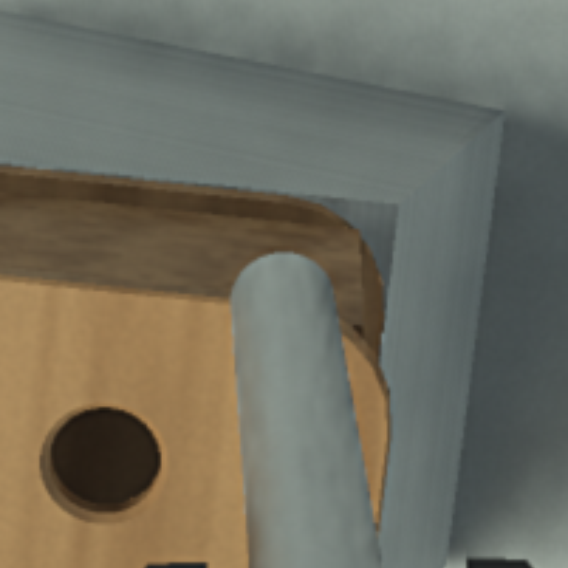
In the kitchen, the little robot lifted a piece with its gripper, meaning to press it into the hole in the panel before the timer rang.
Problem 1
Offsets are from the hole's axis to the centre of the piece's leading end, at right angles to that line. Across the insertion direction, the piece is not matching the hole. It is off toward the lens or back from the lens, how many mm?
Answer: Toward the lens, 18 mm.

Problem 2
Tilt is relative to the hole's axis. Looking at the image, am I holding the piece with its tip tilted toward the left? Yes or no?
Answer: Yes

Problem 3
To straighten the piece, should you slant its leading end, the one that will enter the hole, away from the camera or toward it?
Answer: away

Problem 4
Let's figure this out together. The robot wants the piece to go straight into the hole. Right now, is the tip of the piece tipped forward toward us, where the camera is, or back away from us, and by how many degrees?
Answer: Forward toward us, 3 degrees.

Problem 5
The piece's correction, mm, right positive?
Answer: -13 mm

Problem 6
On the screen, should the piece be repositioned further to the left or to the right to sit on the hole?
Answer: It should be repositioned further to the left.

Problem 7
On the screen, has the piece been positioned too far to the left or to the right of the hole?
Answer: It has been positioned too far to the right.
